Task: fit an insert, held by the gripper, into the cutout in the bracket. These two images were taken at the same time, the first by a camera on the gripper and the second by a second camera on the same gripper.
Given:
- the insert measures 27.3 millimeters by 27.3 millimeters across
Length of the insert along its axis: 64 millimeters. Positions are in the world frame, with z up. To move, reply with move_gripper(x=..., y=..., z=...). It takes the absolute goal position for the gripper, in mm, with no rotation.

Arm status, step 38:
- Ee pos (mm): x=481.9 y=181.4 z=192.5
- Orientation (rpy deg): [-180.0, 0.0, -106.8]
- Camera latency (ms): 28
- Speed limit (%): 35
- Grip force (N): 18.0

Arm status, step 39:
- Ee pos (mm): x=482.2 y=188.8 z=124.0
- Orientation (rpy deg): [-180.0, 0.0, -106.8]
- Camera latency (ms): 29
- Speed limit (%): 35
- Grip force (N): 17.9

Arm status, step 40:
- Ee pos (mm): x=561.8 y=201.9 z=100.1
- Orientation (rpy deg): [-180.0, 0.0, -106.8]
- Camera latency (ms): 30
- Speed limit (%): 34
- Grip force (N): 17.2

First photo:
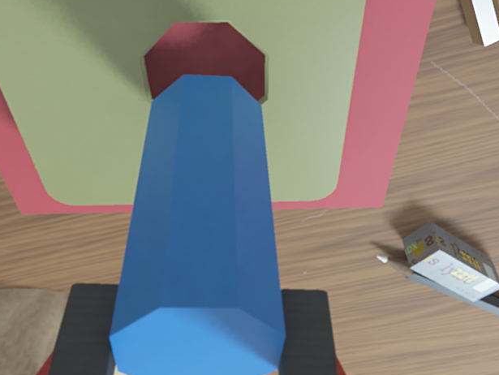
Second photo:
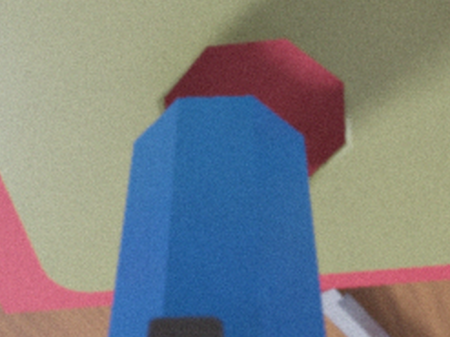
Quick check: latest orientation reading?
[-180.0, 0.0, -106.8]
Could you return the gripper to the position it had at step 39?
move_gripper(x=482.2, y=188.8, z=124.0)
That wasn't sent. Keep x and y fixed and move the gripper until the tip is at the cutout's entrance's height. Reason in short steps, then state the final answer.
Now at x=561.8 y=201.9 z=100.1
Move by x=0.0 y=0.0 z=-10.6
x: 561.8 + 0.0 = 561.8
y: 201.9 + 0.0 = 201.9
z: 100.1 - 10.6 = 89.5
=> move_gripper(x=561.8, y=201.9, z=89.5)
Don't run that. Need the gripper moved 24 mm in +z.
move_gripper(x=561.8, y=201.9, z=124.1)
